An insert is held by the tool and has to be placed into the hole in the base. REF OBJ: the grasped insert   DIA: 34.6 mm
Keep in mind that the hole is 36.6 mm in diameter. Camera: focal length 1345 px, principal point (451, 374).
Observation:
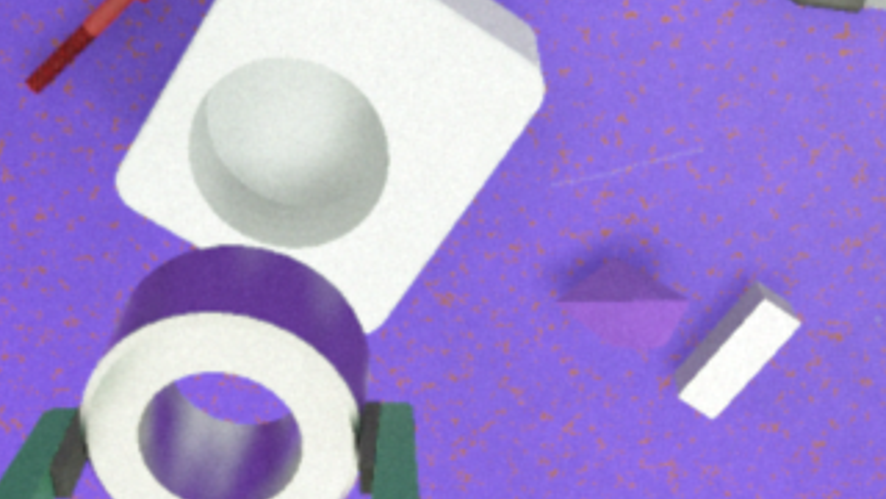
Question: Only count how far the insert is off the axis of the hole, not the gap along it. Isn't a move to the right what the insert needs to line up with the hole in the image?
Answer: No
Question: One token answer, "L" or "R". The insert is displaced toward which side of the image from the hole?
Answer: R
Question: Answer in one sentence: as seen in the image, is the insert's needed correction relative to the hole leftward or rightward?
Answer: Its needed correction is leftward.
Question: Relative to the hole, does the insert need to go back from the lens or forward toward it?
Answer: Forward toward the lens, 1.9 mm.
